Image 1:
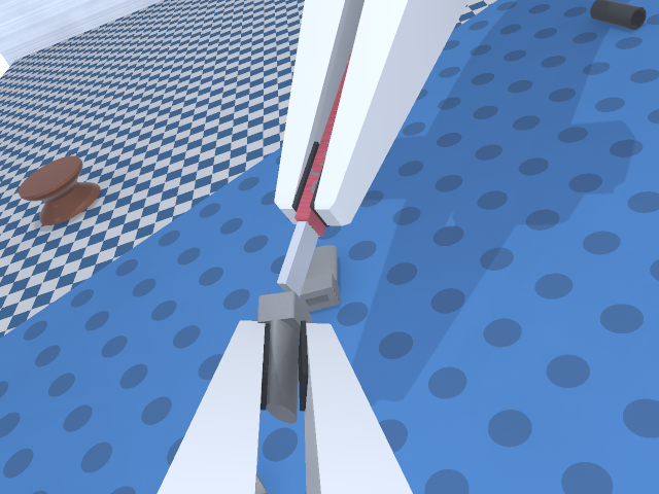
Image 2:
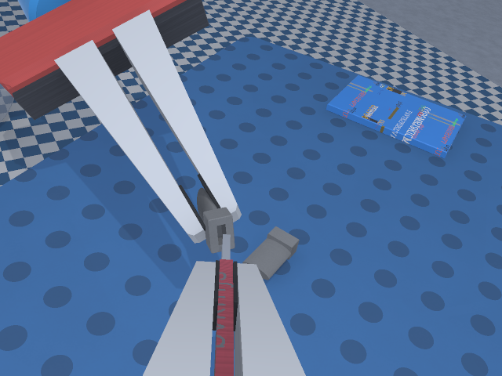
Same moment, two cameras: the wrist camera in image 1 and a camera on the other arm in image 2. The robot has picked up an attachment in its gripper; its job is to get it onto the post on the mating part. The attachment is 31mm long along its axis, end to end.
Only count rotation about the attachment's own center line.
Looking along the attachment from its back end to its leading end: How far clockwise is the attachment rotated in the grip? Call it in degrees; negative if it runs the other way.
-21
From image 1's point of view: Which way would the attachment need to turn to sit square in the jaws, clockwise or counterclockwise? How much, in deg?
clockwise, 21 degrees
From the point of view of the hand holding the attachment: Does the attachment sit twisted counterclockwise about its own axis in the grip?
yes
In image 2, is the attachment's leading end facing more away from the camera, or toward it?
toward
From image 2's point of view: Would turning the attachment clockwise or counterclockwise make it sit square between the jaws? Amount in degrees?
counterclockwise, 21 degrees
